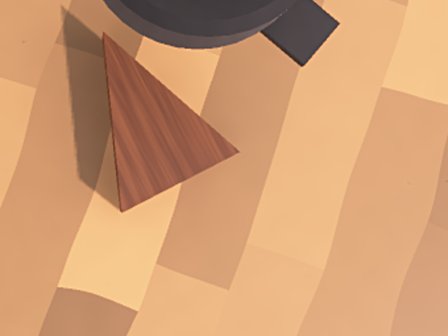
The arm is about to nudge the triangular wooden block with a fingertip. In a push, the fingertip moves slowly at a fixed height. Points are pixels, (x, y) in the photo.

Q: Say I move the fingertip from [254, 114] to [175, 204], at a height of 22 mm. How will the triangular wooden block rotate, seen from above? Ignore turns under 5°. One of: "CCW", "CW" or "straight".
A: CW
